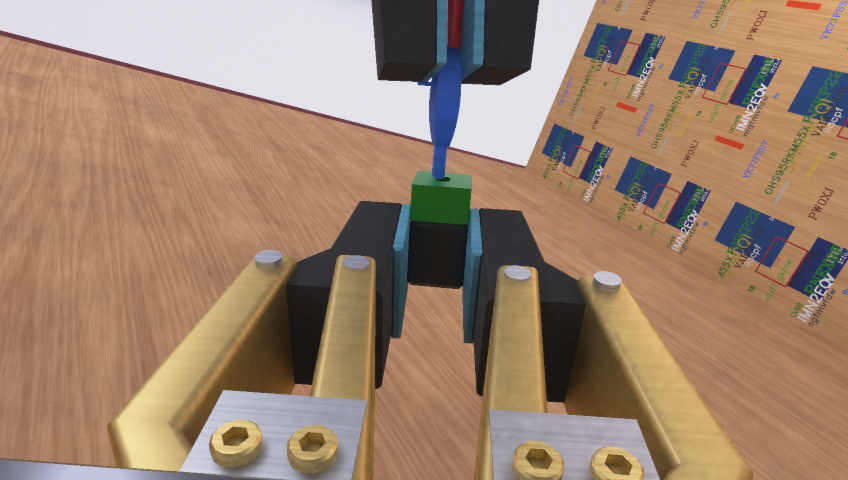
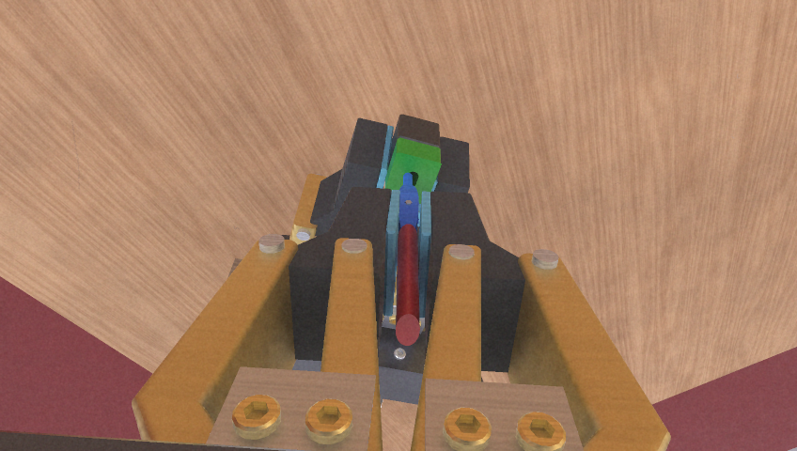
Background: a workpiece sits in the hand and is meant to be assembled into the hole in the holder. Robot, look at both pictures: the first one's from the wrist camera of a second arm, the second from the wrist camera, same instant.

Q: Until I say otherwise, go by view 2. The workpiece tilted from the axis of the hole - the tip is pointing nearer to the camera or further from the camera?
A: further
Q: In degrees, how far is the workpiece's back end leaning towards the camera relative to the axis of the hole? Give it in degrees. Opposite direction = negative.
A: 3
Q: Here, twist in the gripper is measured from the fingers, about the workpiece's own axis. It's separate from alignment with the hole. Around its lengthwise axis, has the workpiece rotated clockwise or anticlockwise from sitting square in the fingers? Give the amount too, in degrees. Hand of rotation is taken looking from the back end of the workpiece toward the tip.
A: 0°
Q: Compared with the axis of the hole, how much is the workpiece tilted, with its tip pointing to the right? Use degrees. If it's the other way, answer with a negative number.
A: -1
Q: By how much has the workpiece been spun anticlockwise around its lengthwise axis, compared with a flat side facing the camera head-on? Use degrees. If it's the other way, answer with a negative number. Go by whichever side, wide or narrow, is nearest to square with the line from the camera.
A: -2
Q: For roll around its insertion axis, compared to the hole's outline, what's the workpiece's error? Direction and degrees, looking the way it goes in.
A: Counterclockwise 13°
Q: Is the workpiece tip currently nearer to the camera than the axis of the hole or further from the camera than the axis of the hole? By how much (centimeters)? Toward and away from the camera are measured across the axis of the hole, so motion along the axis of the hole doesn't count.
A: 0.02 cm nearer
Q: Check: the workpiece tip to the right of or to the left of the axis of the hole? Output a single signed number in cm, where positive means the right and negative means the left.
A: -0.12
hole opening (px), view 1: (443, 179)
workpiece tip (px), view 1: (437, 176)
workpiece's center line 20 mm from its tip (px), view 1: (445, 85)
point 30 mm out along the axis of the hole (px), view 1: (453, 38)
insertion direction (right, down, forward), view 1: [-0.06, 0.95, 0.32]
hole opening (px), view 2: (411, 179)
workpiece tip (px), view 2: (407, 179)
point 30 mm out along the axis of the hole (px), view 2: (409, 249)
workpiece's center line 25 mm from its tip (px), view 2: (407, 232)
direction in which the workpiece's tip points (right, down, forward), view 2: [0.01, -0.59, 0.80]
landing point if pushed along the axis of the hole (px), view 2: (407, 178)
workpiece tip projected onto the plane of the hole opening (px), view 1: (437, 178)
